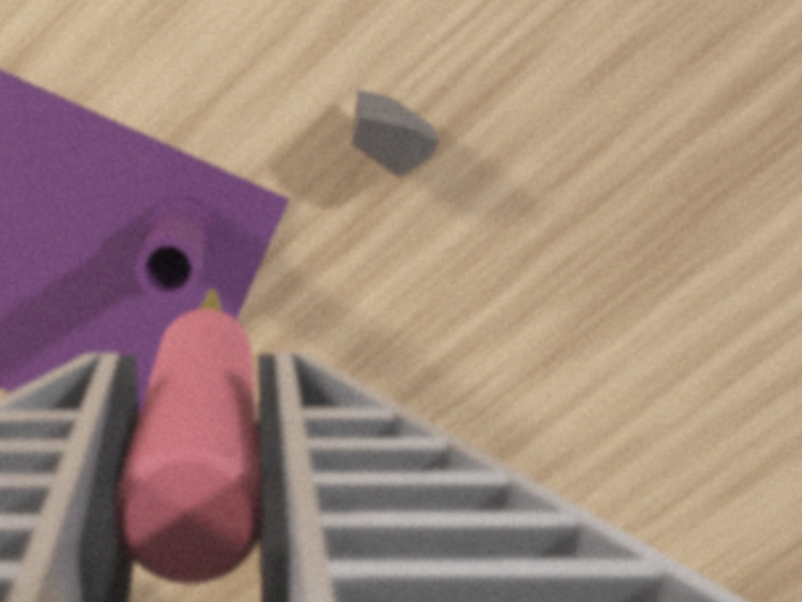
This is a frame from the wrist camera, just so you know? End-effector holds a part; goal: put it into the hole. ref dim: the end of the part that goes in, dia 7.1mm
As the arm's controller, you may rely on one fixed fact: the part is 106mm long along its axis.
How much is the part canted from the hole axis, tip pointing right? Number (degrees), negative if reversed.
0.0

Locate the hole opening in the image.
(168, 269)

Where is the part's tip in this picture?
(212, 293)

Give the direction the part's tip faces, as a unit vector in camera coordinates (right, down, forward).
[0.01, -0.35, 0.94]

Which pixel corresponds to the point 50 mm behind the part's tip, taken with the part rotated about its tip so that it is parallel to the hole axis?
(205, 363)

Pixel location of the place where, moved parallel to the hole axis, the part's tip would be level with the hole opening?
(215, 267)
